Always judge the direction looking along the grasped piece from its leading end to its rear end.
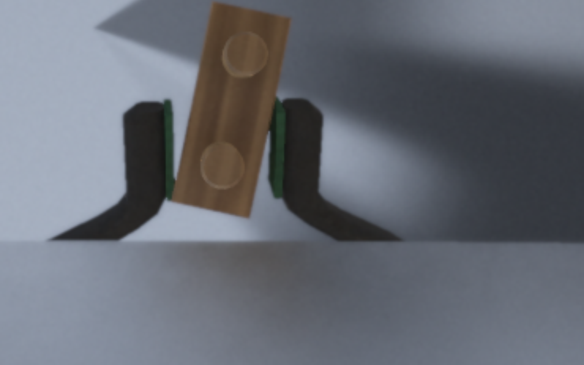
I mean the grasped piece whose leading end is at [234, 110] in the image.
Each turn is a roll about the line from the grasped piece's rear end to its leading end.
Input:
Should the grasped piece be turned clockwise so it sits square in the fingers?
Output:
no
